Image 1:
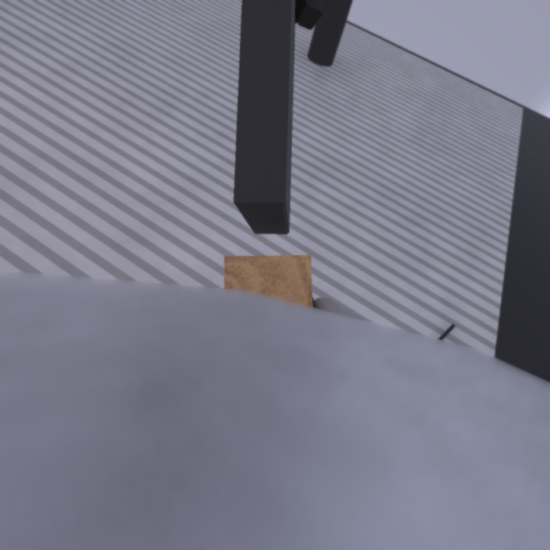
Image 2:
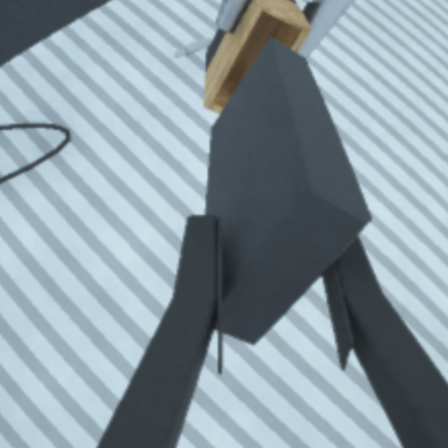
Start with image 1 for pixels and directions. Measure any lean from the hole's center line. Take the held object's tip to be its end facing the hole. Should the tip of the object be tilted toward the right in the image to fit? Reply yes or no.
yes

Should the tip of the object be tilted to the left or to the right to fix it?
The tip should be tilted to the right.

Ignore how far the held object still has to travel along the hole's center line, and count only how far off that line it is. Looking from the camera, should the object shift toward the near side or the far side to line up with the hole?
Near side

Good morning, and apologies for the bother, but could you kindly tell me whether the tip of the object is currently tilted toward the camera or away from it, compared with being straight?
Away

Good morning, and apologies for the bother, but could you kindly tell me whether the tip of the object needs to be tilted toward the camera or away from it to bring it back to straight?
Toward

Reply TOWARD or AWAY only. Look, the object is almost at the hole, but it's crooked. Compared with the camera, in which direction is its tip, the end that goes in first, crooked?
AWAY
